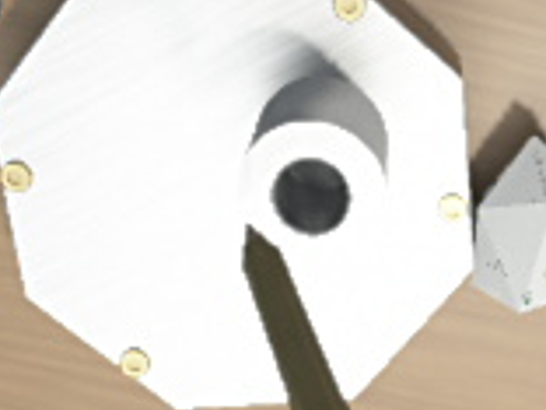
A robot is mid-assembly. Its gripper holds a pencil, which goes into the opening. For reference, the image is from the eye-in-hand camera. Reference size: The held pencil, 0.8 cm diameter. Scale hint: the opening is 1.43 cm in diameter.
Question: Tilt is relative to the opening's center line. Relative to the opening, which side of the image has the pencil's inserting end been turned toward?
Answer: Left
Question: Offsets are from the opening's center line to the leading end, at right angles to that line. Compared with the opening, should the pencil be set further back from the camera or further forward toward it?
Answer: Further forward
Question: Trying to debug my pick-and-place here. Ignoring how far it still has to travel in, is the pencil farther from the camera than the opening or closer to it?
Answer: Farther
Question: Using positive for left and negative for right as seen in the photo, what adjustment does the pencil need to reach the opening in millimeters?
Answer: -10.3 mm
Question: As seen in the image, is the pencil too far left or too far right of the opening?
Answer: Too far left
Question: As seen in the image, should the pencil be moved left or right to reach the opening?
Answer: Right
